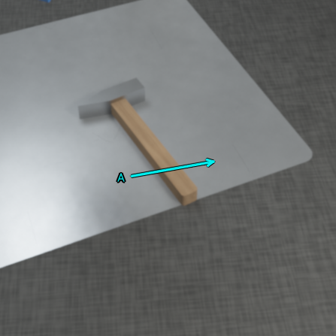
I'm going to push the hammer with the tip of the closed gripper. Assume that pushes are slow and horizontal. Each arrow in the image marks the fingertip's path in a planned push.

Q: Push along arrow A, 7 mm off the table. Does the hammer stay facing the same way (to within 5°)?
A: No
